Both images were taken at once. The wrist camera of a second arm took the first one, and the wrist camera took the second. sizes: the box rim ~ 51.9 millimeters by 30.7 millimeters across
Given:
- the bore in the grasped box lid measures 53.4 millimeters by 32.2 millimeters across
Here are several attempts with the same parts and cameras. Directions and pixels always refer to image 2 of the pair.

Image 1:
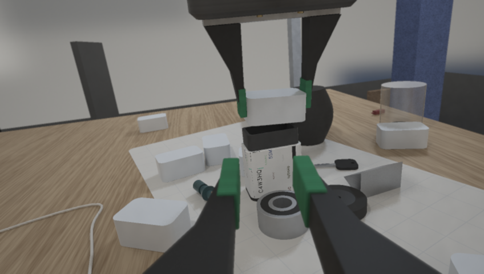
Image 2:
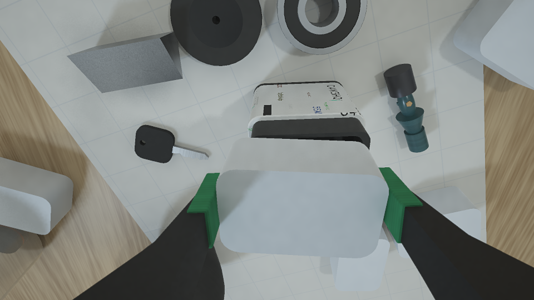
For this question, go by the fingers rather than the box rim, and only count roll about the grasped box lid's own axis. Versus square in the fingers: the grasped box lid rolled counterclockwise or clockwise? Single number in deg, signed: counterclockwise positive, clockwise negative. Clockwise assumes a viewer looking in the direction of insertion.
-3
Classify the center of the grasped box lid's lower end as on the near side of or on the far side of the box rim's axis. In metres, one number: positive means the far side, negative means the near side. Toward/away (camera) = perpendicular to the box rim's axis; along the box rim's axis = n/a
0.000
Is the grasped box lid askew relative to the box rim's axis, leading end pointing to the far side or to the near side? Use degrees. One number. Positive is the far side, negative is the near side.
3
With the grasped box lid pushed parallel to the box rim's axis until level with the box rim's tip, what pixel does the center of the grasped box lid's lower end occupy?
(296, 167)
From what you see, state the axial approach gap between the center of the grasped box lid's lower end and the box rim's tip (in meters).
0.008 m

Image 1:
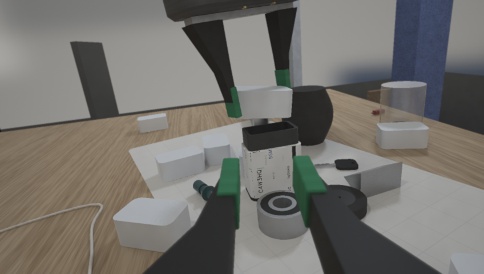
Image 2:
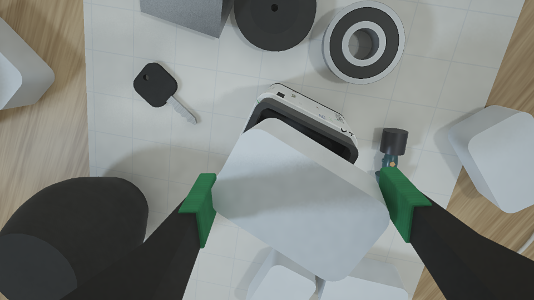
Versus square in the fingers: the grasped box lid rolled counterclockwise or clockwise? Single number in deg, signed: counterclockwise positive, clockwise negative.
-32
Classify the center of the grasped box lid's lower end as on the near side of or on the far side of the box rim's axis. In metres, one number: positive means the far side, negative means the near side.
0.008
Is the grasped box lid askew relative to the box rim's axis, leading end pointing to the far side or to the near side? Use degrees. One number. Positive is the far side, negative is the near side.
3
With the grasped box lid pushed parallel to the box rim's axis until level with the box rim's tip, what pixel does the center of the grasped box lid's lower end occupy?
(302, 170)
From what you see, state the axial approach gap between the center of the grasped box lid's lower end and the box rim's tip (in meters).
0.014 m
